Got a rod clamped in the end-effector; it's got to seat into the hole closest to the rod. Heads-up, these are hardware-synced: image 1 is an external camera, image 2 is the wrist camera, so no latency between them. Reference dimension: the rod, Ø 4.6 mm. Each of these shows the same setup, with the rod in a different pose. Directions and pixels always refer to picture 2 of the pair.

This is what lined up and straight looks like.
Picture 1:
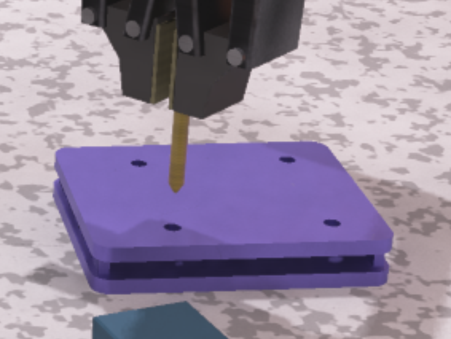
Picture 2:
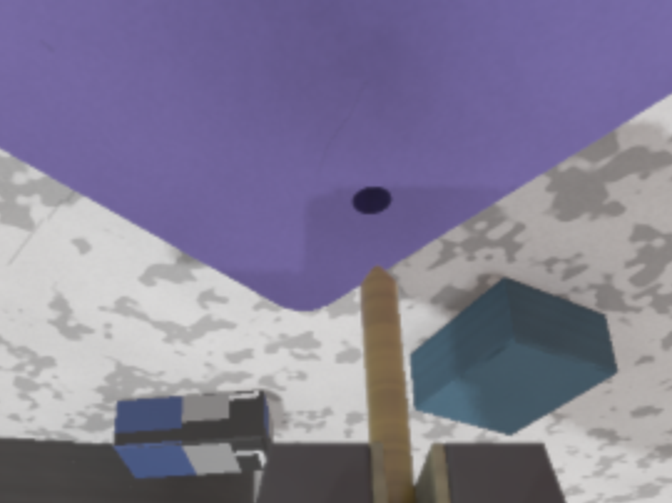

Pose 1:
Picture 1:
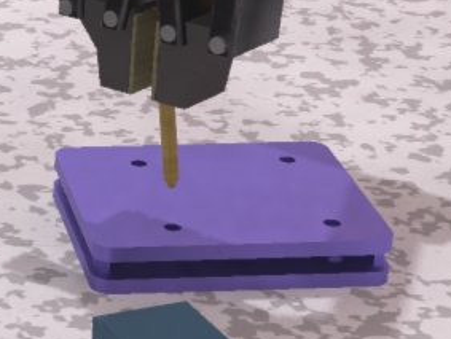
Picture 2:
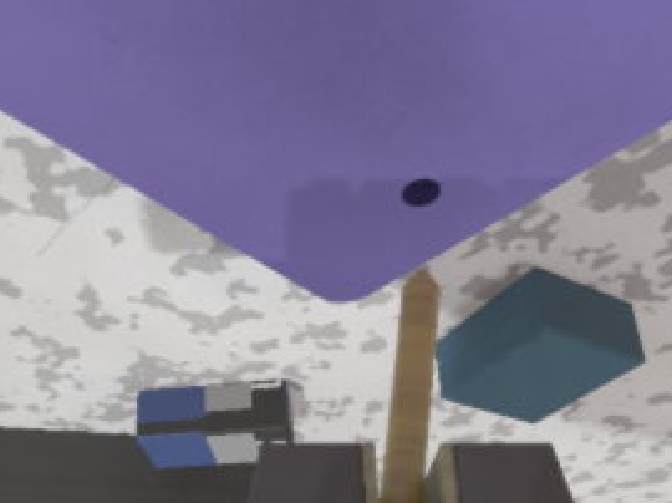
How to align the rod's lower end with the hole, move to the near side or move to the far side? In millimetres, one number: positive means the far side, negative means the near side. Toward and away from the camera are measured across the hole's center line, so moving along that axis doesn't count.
-0.3

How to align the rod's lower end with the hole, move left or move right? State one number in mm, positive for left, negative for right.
-1.0
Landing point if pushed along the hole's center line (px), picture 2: x=413, y=196
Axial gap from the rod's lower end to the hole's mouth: 12.1 mm

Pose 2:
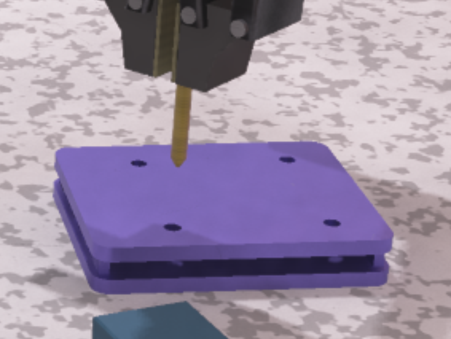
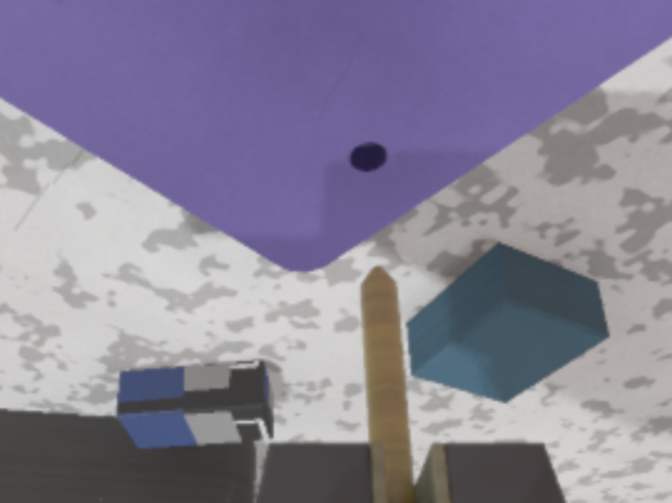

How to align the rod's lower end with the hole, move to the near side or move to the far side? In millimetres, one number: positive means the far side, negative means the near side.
0.2

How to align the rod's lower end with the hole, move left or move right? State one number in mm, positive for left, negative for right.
0.0
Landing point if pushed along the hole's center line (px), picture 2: x=368, y=156
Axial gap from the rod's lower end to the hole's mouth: 18.6 mm
